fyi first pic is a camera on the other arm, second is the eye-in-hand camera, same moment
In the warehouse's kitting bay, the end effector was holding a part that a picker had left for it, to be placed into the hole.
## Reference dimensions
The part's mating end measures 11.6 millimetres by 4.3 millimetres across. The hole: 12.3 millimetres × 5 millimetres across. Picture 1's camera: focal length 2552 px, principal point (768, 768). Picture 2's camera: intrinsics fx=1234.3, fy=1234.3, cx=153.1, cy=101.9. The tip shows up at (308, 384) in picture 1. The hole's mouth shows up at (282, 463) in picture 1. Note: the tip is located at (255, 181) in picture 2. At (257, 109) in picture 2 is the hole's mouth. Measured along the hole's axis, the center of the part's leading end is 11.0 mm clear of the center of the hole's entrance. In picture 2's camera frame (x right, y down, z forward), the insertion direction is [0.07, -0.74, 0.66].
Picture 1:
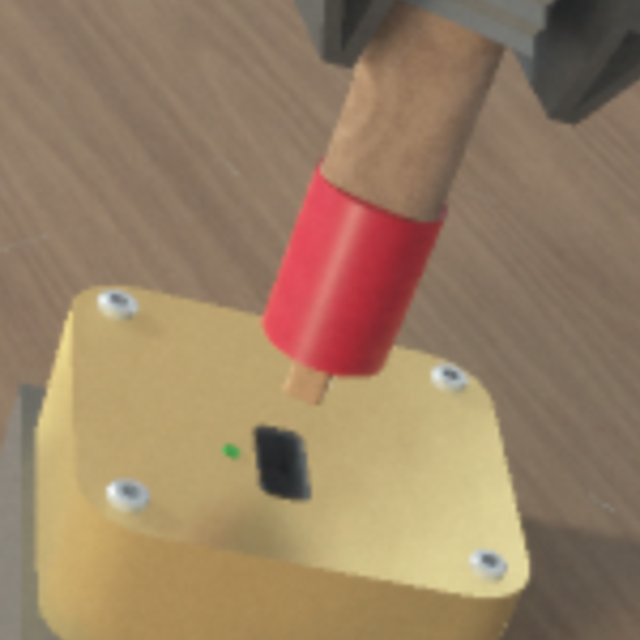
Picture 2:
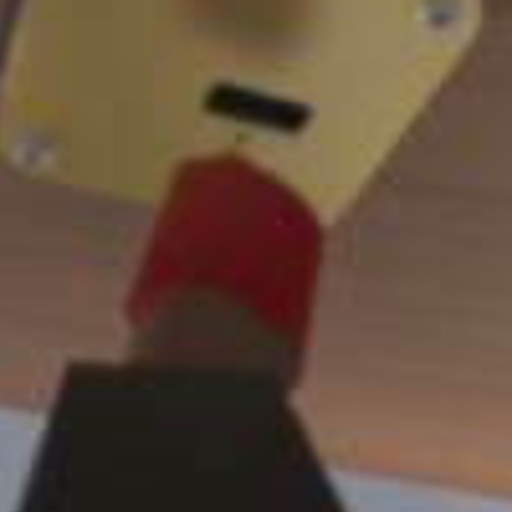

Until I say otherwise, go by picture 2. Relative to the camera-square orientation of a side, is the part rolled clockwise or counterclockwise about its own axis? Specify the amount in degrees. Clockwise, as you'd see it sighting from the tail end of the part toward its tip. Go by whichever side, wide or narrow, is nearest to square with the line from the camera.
29 deg clockwise
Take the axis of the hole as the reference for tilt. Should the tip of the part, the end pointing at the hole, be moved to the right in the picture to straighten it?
No
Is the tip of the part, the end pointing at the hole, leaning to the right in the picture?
Yes
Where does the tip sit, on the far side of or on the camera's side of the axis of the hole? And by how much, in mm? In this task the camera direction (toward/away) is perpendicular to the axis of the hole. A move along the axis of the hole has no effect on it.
0 mm
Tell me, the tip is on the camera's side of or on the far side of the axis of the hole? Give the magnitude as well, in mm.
0 mm
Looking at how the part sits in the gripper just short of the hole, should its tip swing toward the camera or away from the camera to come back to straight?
Its tip should swing 8° toward the camera.
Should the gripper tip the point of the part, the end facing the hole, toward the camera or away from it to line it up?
Toward the camera
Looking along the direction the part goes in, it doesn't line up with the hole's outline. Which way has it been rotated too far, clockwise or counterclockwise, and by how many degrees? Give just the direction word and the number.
clockwise 18
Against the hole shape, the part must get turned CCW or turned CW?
CCW
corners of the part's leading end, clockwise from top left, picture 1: (298, 362), (332, 376), (318, 407), (282, 392)
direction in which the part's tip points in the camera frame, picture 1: [-0.41, 0.82, 0.40]
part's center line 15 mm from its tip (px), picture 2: (230, 276)
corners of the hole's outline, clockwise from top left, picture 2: (217, 83), (313, 109), (297, 133), (203, 109)
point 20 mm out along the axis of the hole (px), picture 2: (255, 244)
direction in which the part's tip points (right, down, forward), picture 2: [0.23, -0.63, 0.74]
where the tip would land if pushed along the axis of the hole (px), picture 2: (256, 109)
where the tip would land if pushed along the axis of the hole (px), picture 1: (280, 462)
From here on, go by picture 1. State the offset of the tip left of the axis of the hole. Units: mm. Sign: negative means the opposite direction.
0
